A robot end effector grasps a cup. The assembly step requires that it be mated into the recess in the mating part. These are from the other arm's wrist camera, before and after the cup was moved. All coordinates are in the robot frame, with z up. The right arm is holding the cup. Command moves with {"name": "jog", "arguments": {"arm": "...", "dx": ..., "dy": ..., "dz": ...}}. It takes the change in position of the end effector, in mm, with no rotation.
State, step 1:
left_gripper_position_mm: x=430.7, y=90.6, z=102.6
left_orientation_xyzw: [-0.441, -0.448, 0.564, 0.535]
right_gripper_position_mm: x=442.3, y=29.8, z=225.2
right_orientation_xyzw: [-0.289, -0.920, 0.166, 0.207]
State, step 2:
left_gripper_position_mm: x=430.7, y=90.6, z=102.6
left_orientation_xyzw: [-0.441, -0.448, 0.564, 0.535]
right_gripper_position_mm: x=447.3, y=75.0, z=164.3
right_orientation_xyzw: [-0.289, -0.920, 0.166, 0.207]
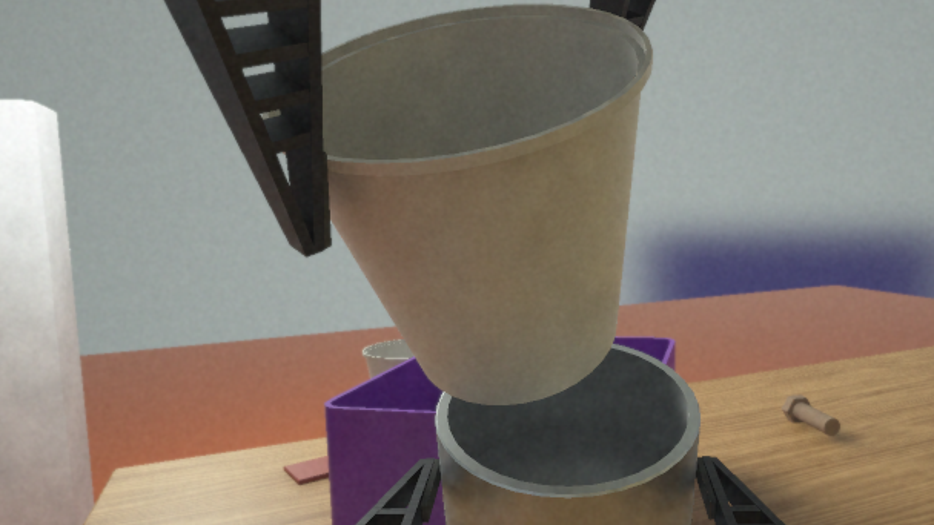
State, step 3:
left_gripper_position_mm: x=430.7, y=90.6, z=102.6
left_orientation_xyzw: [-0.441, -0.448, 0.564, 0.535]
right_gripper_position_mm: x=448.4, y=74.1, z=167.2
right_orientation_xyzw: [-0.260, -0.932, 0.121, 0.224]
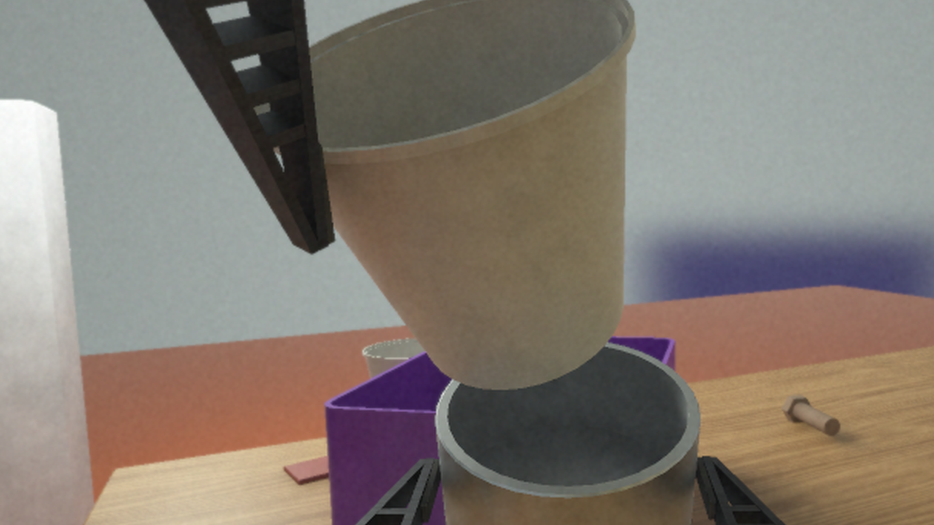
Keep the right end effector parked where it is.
{"name": "jog", "arguments": {"arm": "right", "dx": 0.0, "dy": 0.0, "dz": 0.0}}
